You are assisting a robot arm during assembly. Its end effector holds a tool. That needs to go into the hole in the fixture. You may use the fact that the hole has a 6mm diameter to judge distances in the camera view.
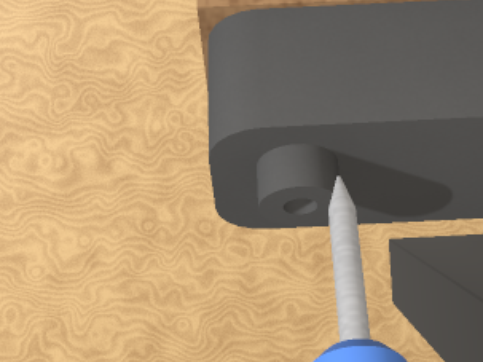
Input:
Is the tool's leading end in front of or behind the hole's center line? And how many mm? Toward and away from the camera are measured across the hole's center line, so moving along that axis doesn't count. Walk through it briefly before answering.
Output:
Tip at (338, 177), hole at (300, 206)
Gap along the axis ≈ 7.6 mm
Pushed straight in, it lands at (334, 133)
Its miss has a component of 70.0 px toward the viewer
Scale that way ≈ 2.98 px/mm
Offset = 70.0 / 2.98 = 23.5 mm
Final answer: 23.5 mm in front
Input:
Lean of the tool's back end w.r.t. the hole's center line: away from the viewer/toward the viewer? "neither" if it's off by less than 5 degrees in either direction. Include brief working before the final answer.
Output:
Tip at (338, 177)
20 mm back along its center line: (350, 296)
If it were straight, that would be at (351, 306)
The difference has a component of 8.7 px toward the viewer
At about 2.8 px/mm, that's 8.7 / 2.8 = 3.1 mm
Its back end leans asin(3.1 / 20) = 9° that way, so its tip points away from the viewer
Final answer: Toward
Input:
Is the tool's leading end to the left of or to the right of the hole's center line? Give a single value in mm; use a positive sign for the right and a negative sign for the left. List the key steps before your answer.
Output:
Tip at (338, 177), hole at (300, 206)
Gap along the axis ≈ 7.6 mm
Pushed straight in, it lands at (334, 133)
Its miss has a component of 39.9 px to the right
Scale that way ≈ 6.08 px/mm
Offset = 39.9 / 6.08 = 6.6 mm
Final answer: +6.6
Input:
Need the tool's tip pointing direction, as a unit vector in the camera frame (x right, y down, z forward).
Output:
[-0.03, -0.69, 0.72]
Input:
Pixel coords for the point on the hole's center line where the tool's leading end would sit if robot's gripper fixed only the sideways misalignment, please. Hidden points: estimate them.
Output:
(303, 247)
